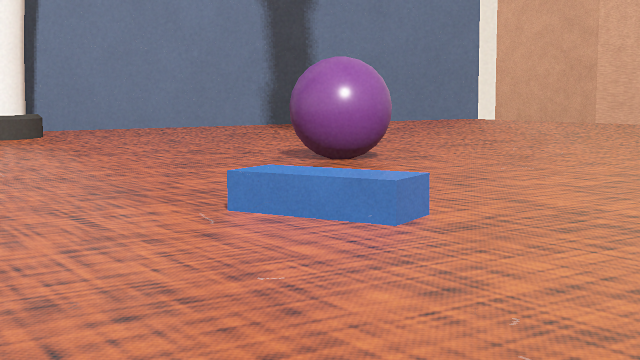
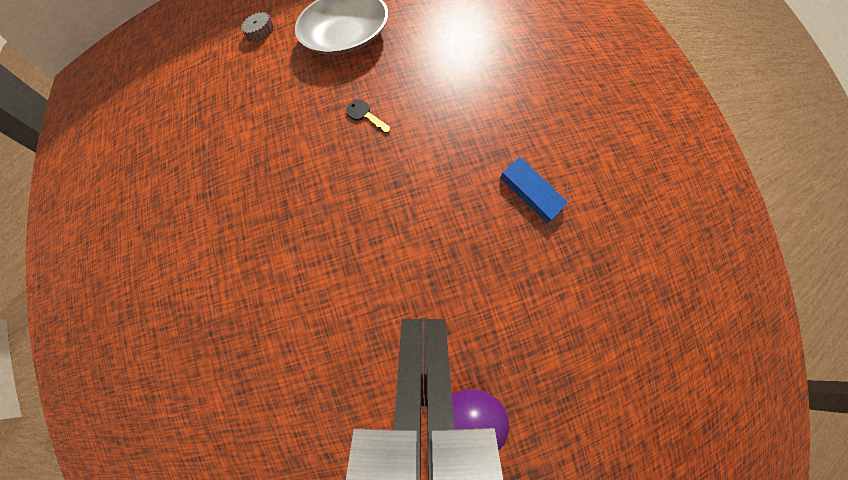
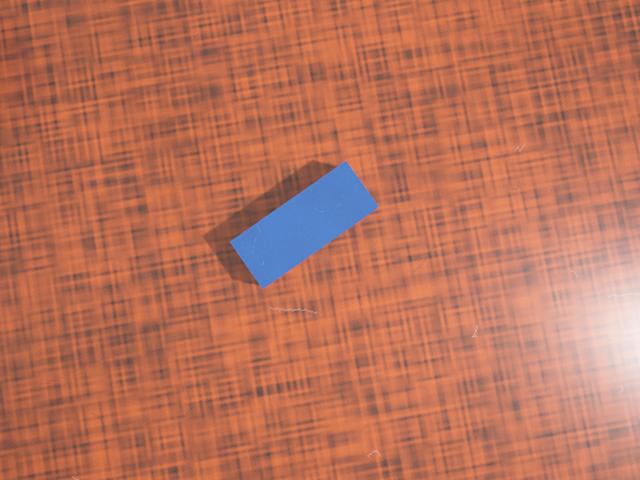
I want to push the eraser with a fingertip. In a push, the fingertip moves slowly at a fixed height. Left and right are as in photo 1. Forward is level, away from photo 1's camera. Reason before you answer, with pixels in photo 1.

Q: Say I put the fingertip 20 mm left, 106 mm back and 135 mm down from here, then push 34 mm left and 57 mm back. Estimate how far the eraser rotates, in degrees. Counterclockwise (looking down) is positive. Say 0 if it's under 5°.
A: Center of mass: [326, 192]
Path: [446, 175] to [360, 196]
Looking along the push, its line passes 19 mm left of the center of mass.
Pushing on the left turns it clockwise.
Answer: -50
